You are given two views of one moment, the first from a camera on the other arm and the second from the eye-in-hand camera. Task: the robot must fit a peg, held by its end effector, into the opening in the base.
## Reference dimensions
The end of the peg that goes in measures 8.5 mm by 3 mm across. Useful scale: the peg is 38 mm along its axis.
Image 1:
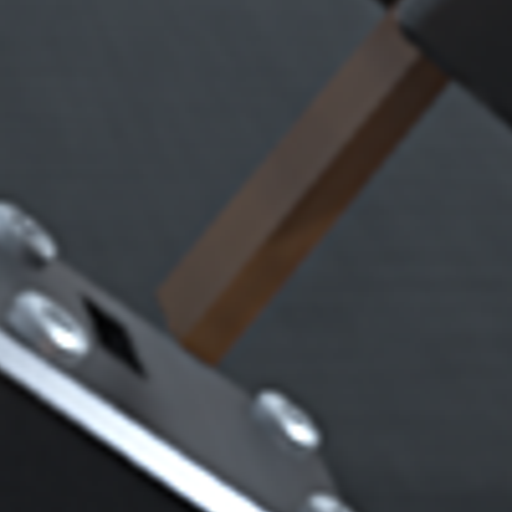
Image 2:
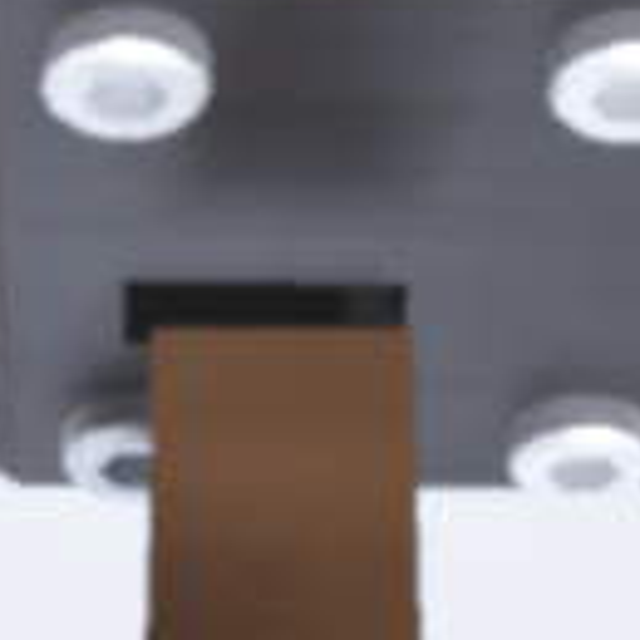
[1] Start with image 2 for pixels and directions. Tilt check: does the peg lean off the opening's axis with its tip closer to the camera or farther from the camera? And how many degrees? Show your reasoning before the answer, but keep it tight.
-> If it were straight, the peg would be seen about 62° from end-on
It's seen about 62° from end-on
Its back end leans 62 - 62 = 0°
Answer: 0°

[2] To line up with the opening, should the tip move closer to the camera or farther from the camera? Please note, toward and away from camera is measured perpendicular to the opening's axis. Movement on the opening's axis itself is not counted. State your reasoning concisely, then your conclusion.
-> Image 2: tip at (283, 345), opening at (264, 313)
Image 1: tip at (181, 333), opening at (112, 335)
Let g be the gap along the axis, d the offset away from image 2's camera, and s the offset to the right in image 2
s ≈ 0.6 mm
In image 2 it looks 0.9 mm out along the axis: 0.88 g + 0.48 d = 0.9
In image 1 it looks 3.3 mm across the axis (right is positive): -0.93 d + 0.37 s = 3.3
Solving: g = 2.8 mm, d = -3.3 mm
Answer: farther
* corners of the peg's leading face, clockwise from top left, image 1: (152, 295), (186, 319), (211, 371), (176, 346)
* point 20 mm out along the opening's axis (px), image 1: (308, 99)
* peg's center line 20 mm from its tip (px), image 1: (377, 96)
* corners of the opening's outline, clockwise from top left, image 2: (121, 280), (408, 282), (404, 346), (123, 344)
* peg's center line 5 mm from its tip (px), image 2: (283, 496)
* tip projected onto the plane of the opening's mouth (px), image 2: (283, 262)
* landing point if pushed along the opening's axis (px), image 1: (153, 366)
